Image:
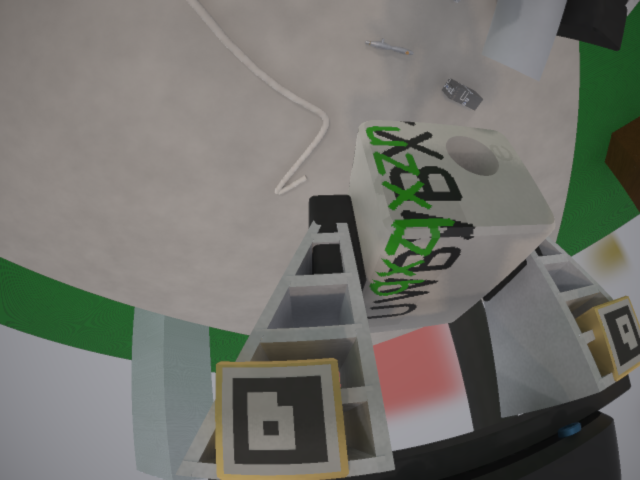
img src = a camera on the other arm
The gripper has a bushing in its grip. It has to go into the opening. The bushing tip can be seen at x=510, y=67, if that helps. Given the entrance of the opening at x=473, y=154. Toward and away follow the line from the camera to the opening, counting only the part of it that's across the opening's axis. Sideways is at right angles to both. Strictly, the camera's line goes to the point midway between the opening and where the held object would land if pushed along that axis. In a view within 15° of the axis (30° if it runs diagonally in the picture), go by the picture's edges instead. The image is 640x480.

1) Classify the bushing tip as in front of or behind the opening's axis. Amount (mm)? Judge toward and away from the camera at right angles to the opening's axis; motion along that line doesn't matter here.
Behind, 1.7 mm
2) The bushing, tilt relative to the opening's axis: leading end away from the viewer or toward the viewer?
Toward
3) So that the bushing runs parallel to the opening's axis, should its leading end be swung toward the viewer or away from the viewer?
Away
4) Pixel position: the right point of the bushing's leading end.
x=539, y=81
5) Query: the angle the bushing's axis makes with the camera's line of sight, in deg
89°
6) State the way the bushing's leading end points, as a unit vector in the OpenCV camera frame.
[-0.15, 0.71, 0.68]
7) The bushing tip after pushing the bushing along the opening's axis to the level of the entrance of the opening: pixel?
x=473, y=150
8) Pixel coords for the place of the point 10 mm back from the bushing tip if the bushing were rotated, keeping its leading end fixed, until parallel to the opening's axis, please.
x=529, y=17
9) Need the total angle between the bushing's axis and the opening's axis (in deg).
15°
